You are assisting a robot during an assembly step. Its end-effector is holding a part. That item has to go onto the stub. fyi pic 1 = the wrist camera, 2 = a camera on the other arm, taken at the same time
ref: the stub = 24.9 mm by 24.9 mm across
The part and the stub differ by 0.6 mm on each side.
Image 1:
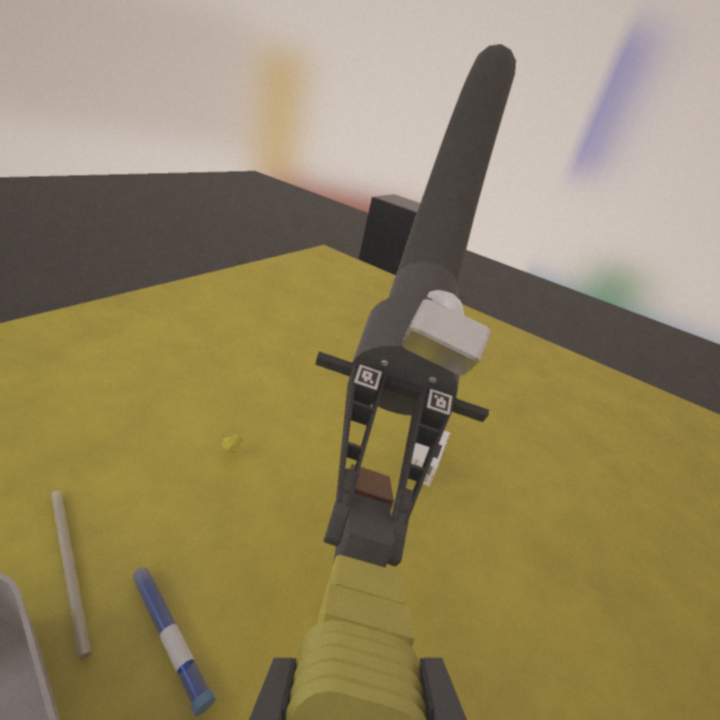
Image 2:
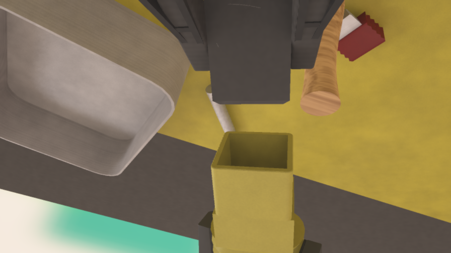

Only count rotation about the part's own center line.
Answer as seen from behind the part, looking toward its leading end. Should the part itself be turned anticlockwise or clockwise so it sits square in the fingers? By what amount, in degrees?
16° anticlockwise

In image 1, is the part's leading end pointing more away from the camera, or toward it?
away

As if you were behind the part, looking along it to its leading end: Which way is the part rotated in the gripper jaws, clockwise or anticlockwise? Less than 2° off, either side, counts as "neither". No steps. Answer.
clockwise

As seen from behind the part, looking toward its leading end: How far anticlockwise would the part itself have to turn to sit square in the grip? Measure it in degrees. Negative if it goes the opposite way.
16
